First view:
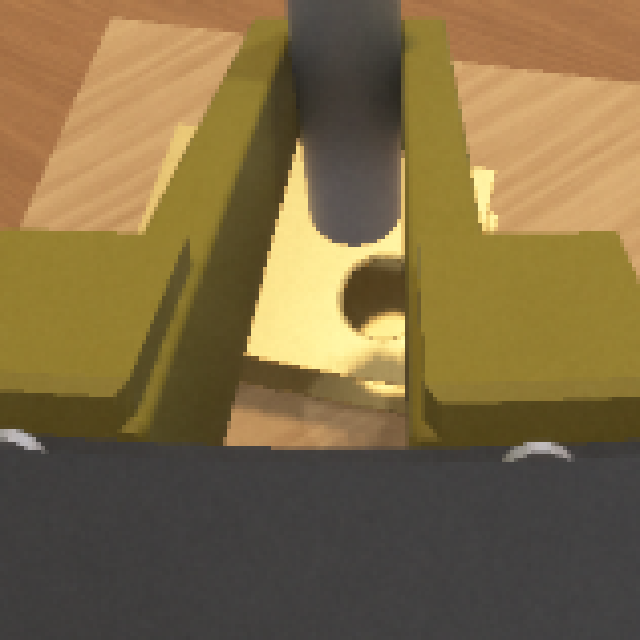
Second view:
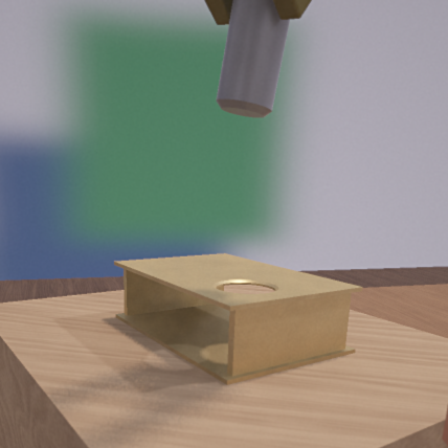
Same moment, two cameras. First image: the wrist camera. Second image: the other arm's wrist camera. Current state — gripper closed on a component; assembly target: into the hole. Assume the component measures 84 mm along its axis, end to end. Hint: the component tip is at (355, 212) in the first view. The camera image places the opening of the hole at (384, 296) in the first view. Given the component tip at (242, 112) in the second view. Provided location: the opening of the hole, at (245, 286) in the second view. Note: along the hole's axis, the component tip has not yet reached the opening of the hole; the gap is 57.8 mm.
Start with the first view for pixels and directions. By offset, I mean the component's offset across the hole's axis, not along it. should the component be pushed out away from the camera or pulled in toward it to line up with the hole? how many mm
pushed out away from the camera, 7 mm
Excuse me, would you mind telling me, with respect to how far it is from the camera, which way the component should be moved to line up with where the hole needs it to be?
Farther from the camera
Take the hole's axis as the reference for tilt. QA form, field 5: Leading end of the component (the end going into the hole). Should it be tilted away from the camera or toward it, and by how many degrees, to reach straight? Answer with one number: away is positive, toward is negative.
4.8°
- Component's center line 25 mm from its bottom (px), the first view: (350, 133)
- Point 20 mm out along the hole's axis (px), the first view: (374, 261)
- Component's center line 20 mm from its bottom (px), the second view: (255, 44)
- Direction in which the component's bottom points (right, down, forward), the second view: [-0.18, 0.95, 0.25]
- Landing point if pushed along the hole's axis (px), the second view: (235, 289)
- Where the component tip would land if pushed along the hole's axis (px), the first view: (388, 323)
